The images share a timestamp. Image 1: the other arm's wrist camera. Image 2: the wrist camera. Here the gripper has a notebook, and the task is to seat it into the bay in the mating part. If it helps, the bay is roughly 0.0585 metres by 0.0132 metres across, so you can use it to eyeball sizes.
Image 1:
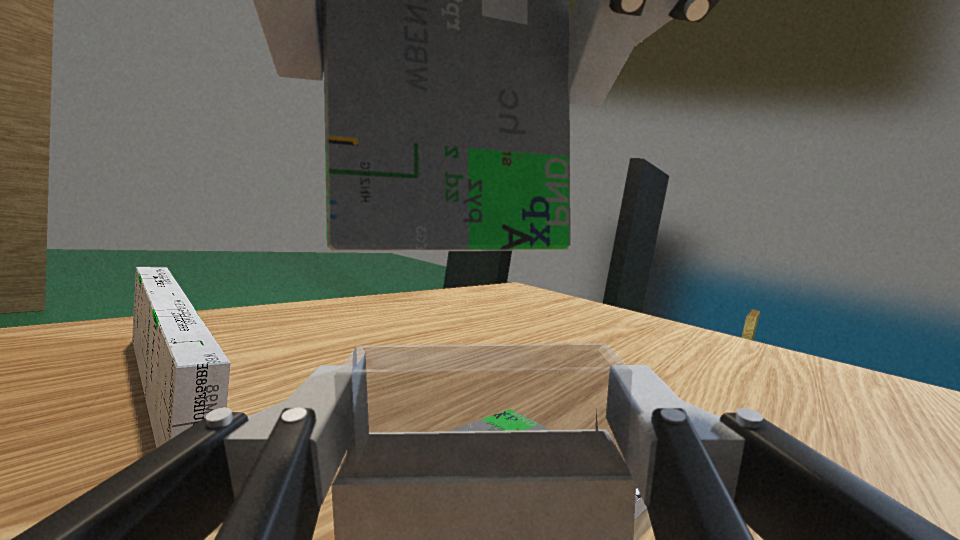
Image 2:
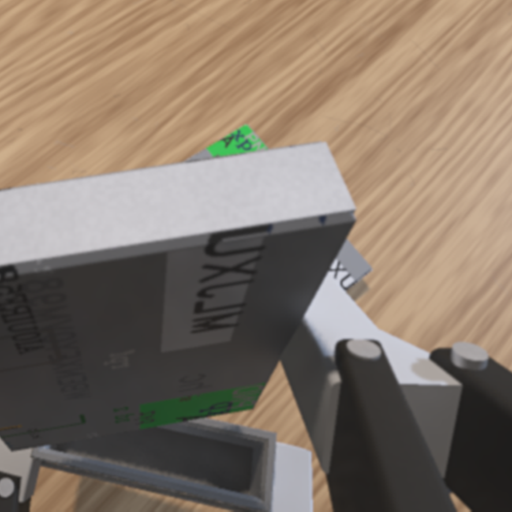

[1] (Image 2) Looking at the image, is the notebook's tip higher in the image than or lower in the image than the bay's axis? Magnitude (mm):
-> 7.4 mm higher
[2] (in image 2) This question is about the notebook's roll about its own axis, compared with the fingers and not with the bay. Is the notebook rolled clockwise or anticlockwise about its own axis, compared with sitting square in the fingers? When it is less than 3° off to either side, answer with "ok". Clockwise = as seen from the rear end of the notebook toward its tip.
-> anticlockwise
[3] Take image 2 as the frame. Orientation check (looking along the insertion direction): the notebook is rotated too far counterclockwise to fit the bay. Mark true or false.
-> True
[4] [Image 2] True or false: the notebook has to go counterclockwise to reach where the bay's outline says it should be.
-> False.
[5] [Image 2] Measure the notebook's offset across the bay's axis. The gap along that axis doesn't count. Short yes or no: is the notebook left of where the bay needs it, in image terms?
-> Yes
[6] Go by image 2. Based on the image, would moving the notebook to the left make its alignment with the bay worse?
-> Yes
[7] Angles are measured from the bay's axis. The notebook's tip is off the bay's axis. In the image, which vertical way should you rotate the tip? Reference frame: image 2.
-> Up
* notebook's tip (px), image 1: (454, 250)
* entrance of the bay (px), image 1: (482, 356)
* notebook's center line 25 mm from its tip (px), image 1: (453, 146)
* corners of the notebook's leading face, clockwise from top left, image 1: (329, 250), (332, 249), (566, 249), (545, 250)
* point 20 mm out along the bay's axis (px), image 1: (482, 272)
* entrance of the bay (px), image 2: (153, 445)
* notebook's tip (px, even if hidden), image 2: (129, 404)
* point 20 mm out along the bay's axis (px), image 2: (152, 439)
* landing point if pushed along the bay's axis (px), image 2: (133, 415)
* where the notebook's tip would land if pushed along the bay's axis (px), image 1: (455, 348)
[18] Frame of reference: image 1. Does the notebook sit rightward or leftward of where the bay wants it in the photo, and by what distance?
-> Leftward, 6.6 mm
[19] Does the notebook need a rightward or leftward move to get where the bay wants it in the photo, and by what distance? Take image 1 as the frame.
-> Rightward, 6.6 mm
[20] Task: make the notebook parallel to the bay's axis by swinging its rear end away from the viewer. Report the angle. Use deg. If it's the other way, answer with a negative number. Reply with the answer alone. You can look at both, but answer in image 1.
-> -7
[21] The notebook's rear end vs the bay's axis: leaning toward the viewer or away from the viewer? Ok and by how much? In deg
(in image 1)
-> 7° away
